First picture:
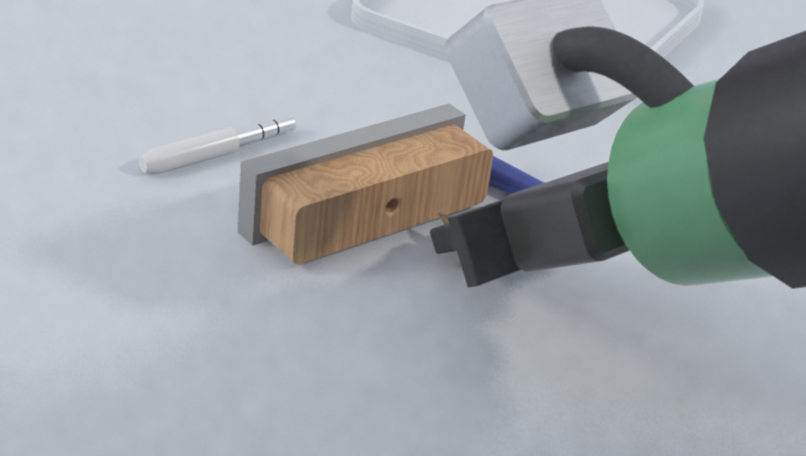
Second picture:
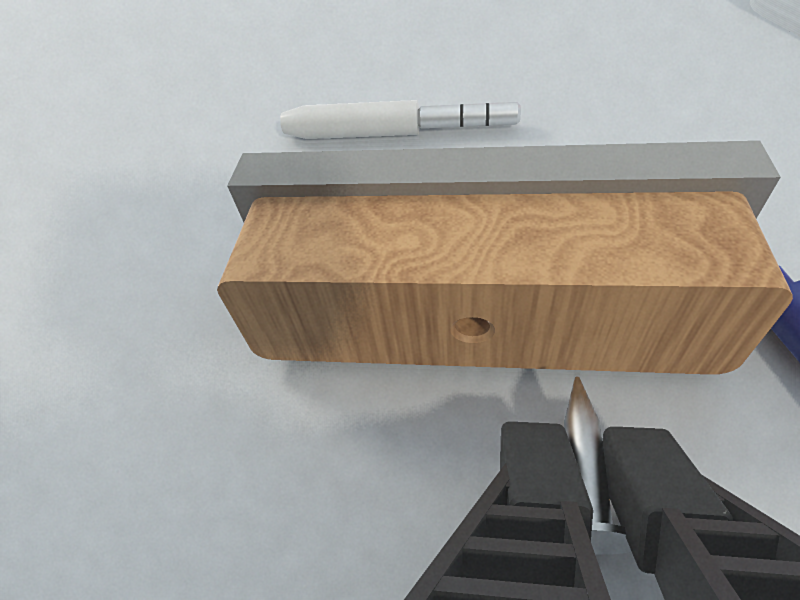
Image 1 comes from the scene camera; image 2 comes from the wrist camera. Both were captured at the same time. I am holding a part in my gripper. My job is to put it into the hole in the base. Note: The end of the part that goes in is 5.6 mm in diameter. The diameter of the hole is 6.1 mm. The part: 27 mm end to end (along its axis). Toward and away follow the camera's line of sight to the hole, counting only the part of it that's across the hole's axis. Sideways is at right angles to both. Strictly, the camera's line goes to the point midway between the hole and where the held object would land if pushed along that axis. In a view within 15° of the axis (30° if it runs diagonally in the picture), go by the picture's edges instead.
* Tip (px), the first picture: (438, 213)
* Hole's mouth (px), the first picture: (393, 206)
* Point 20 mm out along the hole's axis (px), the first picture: (426, 232)
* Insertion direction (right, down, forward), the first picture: [-0.60, -0.48, 0.64]
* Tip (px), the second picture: (577, 377)
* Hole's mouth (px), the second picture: (472, 330)
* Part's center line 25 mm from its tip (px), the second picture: (592, 528)
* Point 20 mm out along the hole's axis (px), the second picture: (471, 436)
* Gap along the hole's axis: 5.8 mm
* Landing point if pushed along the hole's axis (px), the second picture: (573, 350)
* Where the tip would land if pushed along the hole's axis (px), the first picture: (429, 206)
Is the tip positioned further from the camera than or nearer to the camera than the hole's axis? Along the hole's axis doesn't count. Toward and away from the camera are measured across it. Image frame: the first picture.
Further
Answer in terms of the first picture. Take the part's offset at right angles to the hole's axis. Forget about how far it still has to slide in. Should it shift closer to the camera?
Yes
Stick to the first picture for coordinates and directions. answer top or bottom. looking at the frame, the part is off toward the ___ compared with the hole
top
